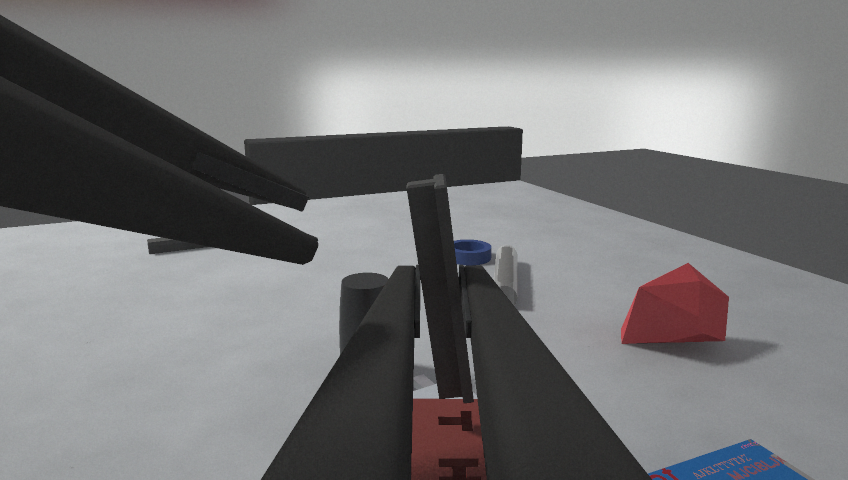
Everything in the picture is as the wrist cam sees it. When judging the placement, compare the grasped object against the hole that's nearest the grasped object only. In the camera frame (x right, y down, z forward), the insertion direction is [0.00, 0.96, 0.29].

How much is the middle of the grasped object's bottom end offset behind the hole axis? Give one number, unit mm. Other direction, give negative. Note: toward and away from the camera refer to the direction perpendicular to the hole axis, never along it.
-0.1
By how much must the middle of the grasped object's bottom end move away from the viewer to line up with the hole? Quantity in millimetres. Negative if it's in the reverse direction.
+0.1
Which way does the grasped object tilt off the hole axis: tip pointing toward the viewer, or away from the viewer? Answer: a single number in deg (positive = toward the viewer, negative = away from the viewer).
-8
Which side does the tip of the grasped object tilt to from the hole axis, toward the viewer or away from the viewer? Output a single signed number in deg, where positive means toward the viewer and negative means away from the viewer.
-8
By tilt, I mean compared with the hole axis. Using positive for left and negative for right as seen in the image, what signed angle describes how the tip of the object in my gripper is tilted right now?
-7°
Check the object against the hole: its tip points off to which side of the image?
Right
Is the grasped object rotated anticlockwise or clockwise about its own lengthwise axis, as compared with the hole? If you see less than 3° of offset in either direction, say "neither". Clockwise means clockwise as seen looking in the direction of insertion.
neither
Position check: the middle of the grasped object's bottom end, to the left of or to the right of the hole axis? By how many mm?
0.0 mm
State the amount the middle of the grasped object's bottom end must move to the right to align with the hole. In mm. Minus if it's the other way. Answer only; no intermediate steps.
0.0
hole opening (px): [455, 420]
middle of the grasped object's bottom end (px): [456, 394]
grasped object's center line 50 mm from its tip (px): [436, 257]
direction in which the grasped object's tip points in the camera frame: [0.13, 0.91, 0.40]
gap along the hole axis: 9.9 mm
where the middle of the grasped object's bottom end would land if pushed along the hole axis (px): [455, 421]
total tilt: 11°
